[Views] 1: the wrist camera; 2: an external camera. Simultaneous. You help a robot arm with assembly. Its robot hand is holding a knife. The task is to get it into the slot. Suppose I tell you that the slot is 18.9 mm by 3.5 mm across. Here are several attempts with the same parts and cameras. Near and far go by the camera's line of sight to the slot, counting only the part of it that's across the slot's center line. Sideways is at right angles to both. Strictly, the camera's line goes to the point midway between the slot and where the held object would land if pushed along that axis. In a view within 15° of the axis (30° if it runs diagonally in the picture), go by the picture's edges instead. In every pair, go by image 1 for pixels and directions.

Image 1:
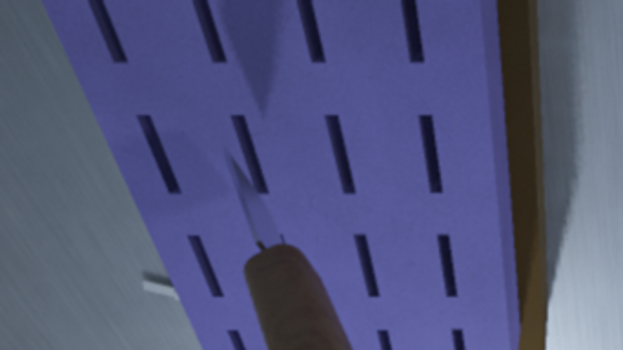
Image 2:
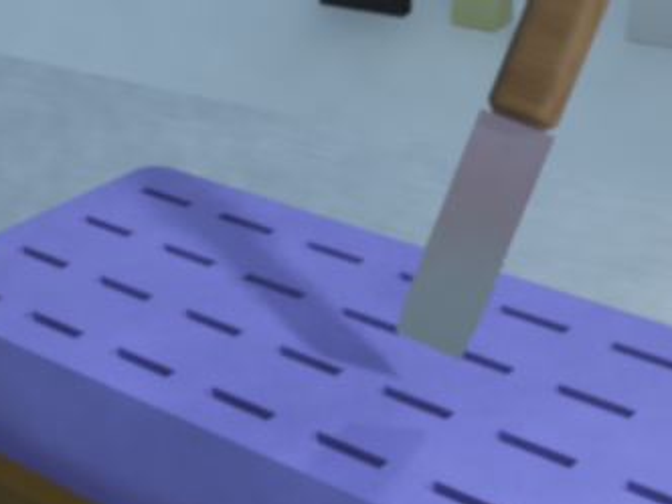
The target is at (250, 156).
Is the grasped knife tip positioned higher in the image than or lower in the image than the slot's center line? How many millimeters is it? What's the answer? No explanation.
Lower, 0.9 mm

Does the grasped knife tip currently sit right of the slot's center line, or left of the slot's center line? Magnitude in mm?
Right, 3.0 mm

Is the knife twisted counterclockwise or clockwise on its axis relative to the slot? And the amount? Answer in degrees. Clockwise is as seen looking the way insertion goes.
Counterclockwise, 16°

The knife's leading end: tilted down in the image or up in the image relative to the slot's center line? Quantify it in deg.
Up, 6°
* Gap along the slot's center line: 12.8 mm

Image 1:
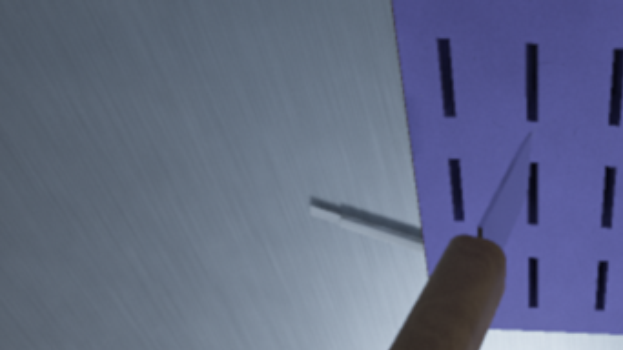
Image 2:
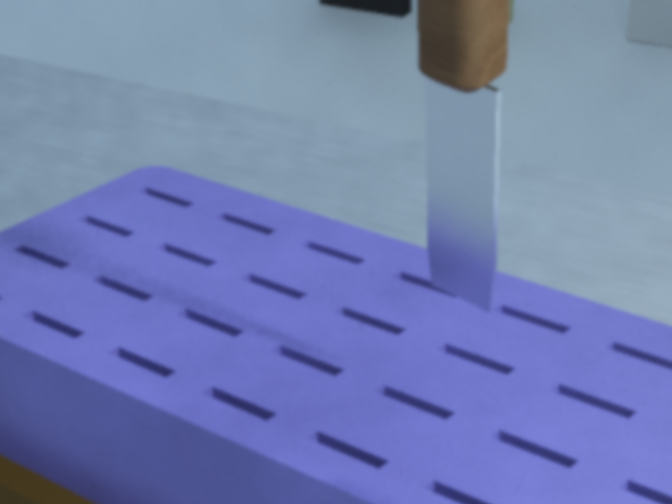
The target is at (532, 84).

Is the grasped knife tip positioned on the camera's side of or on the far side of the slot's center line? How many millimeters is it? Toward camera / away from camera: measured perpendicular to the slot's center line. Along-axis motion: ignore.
Far side, 10.1 mm

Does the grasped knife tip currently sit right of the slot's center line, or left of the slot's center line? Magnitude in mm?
Right, 2.3 mm

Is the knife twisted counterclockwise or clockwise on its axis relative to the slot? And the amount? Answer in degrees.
Clockwise, 5°

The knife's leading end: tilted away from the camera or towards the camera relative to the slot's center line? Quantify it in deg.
Towards, 5°
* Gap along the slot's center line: 28.1 mm

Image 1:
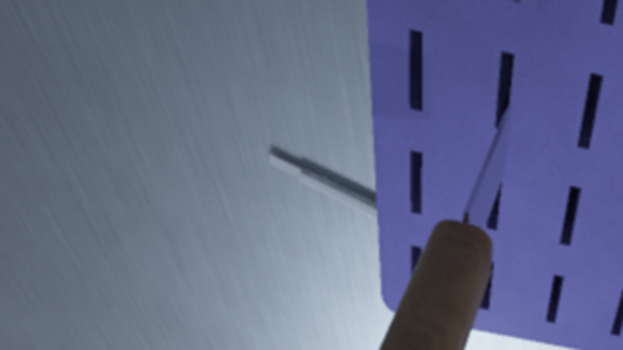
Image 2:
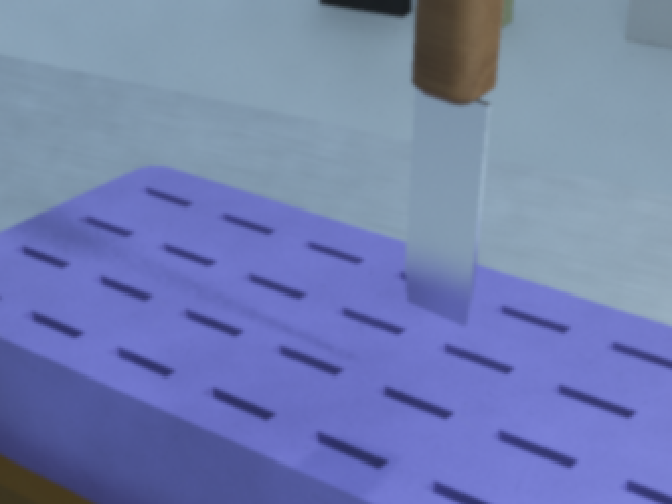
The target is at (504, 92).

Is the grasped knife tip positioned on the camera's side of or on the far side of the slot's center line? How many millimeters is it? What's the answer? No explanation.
Far side, 1.2 mm

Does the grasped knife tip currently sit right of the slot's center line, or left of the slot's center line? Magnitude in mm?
Right, 4.3 mm

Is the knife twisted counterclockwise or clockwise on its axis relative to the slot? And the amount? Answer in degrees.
Clockwise, 1°

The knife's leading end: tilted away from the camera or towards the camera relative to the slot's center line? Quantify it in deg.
Towards, 5°
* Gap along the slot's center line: 20.6 mm
